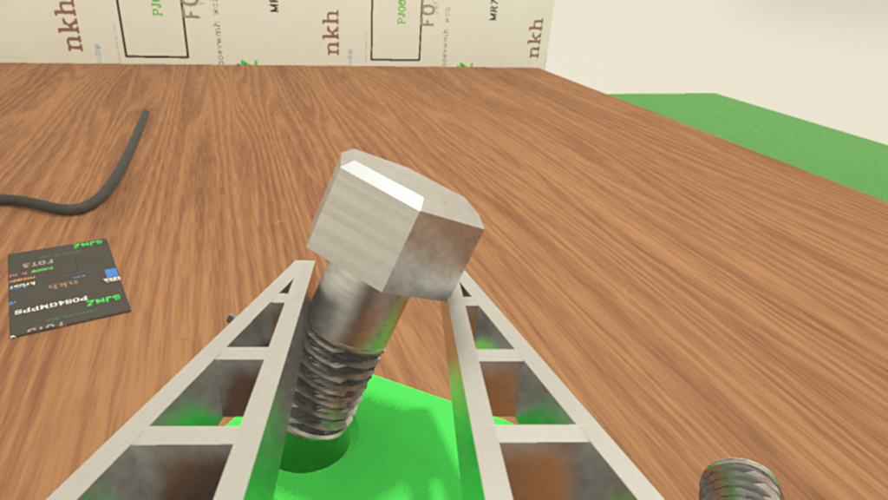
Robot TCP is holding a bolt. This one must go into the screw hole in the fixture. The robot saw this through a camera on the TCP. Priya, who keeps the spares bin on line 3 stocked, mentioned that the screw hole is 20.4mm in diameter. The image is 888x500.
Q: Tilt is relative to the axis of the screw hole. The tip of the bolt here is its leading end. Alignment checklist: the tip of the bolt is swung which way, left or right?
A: left
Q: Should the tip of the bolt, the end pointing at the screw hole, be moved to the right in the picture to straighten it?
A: Yes
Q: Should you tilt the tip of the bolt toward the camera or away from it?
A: away
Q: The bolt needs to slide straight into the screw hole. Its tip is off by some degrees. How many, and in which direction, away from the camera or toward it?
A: 6 degrees, toward the camera.
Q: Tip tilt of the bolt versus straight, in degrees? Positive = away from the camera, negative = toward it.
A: -6°
